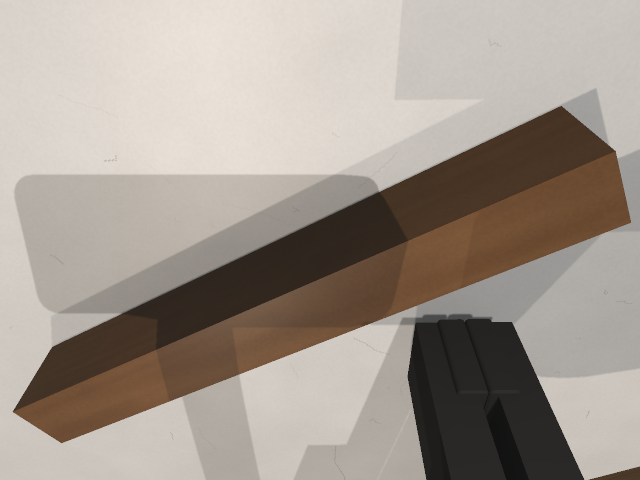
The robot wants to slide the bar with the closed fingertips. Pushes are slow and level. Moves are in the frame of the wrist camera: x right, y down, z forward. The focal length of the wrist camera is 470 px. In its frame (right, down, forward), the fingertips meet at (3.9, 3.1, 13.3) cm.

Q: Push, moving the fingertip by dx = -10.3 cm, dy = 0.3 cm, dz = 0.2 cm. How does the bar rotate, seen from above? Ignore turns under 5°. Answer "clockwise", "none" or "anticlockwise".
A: clockwise

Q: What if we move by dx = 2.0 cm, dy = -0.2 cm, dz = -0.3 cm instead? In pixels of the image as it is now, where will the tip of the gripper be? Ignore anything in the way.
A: (533, 347)
